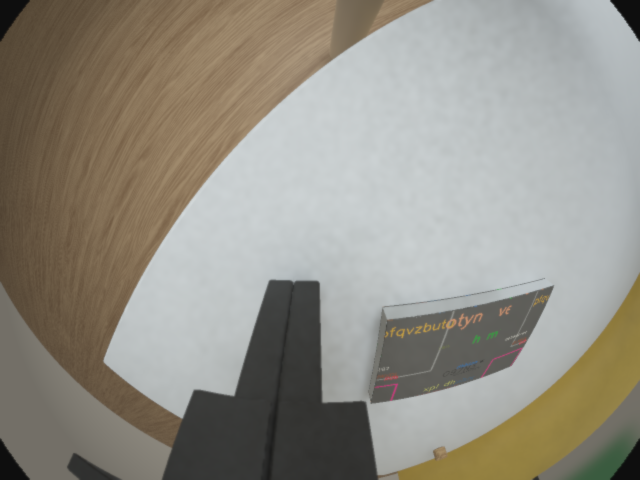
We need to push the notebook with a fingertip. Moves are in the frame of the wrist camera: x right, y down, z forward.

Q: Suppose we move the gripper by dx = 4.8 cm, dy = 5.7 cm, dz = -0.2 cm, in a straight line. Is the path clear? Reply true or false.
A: true

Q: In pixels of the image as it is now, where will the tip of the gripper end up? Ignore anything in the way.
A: (385, 390)

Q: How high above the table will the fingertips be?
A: 3.1 cm

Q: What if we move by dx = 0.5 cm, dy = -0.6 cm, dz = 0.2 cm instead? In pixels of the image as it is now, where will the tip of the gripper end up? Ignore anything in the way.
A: (305, 279)

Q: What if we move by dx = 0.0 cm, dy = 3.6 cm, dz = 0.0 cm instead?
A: (296, 359)
